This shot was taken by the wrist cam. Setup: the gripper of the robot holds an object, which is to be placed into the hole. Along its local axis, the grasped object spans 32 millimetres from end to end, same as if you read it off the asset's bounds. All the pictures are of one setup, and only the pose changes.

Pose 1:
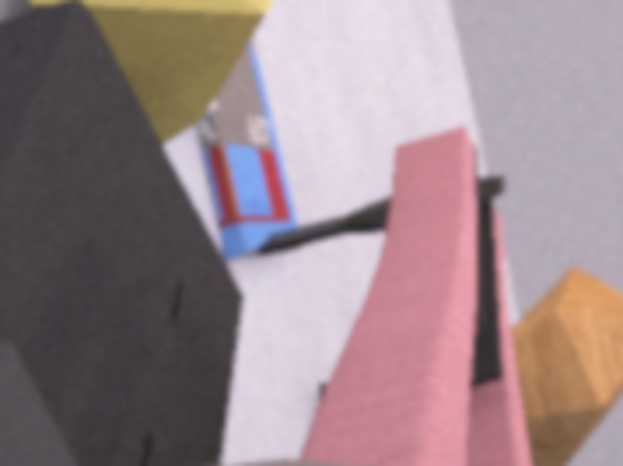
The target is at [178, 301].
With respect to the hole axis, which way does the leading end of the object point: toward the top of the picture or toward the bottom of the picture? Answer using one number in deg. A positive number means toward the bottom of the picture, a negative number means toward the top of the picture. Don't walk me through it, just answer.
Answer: -2
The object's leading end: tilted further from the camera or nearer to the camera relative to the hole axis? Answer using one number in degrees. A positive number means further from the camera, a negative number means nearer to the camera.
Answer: 3

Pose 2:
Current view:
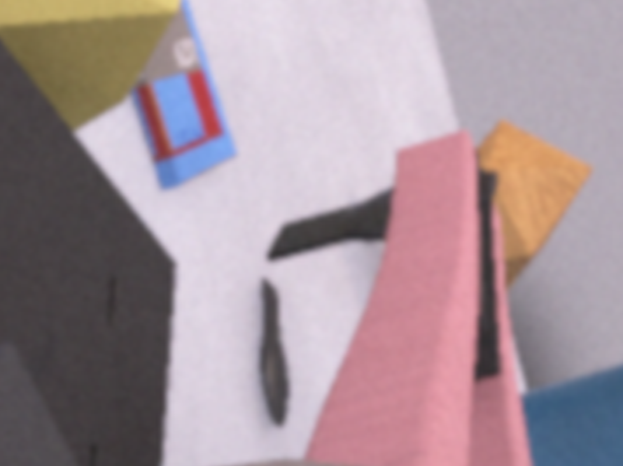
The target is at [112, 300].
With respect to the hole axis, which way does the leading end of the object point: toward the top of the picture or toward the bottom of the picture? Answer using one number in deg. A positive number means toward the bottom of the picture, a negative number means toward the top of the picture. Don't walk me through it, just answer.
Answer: -2
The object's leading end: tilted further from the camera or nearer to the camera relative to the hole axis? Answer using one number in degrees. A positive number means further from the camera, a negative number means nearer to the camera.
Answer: 12

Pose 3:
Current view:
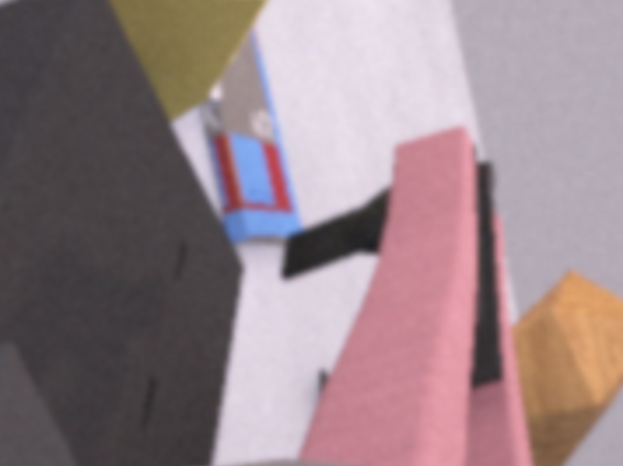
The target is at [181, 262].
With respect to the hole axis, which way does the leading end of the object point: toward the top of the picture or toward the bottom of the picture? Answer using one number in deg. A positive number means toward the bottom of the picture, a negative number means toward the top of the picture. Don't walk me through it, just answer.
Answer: 4
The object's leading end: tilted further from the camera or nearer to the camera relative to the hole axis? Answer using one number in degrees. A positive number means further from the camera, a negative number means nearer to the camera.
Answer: 17

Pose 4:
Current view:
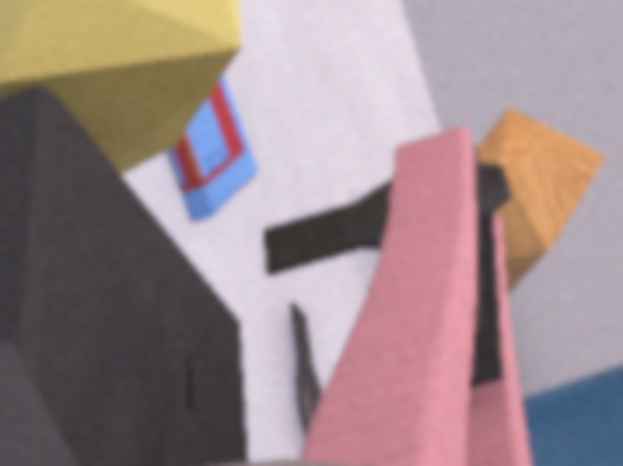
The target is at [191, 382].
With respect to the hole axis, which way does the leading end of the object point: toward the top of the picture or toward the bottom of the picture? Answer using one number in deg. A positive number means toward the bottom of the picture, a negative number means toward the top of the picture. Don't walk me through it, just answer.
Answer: -2
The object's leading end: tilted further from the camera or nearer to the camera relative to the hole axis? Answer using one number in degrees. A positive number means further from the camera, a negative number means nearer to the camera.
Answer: -3

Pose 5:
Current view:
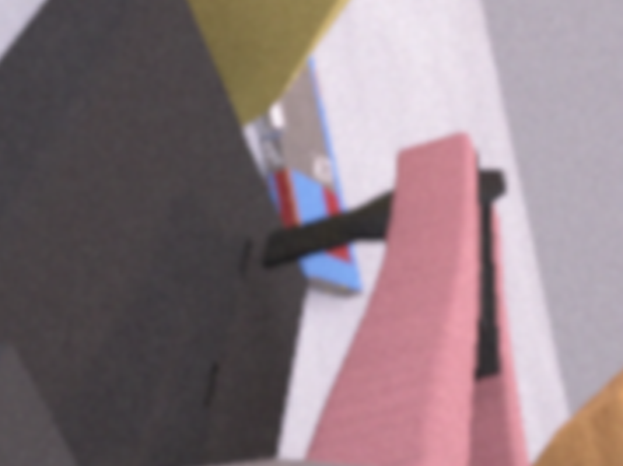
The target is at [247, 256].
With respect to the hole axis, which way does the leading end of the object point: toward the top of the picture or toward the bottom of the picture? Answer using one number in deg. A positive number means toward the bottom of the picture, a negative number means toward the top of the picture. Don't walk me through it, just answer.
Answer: 0
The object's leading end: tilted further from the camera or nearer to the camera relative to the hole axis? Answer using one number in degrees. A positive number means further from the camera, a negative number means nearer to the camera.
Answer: 0

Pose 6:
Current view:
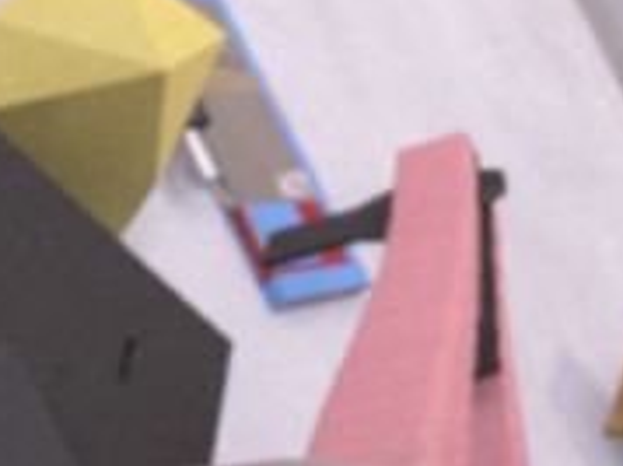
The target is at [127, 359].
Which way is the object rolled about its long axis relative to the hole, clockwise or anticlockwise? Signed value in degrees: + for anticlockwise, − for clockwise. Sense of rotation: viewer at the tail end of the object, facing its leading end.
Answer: -5
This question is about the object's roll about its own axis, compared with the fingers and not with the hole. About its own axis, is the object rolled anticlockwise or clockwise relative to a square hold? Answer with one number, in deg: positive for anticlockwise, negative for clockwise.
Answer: 0
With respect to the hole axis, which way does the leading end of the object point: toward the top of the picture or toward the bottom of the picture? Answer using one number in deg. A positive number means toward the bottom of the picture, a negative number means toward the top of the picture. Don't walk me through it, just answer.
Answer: -17
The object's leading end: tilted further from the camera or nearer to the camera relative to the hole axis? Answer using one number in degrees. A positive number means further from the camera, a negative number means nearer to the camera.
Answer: -9

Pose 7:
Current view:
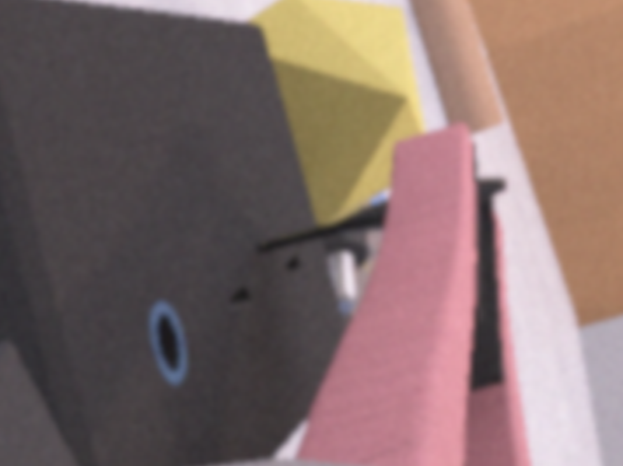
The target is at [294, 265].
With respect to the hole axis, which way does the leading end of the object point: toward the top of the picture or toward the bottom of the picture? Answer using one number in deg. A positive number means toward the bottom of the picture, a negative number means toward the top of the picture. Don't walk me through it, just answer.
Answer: -2
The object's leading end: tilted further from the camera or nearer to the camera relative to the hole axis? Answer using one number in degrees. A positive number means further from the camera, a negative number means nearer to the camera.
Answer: 2

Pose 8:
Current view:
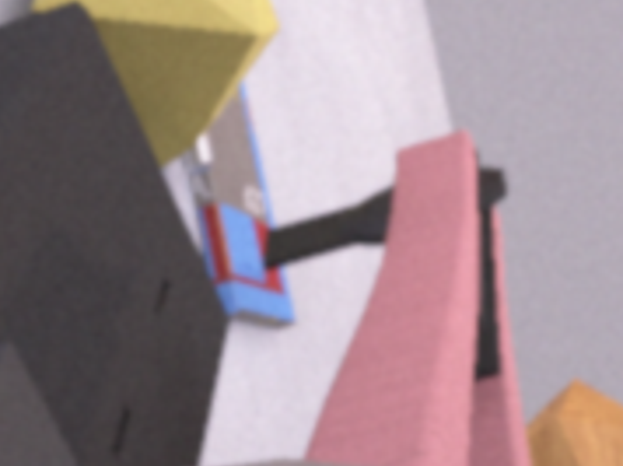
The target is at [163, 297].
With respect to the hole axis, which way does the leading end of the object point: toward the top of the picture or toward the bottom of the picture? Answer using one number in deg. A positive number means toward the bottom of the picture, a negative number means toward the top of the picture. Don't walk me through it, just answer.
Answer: -1
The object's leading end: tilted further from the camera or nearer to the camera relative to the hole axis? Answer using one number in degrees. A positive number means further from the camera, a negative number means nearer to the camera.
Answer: 2
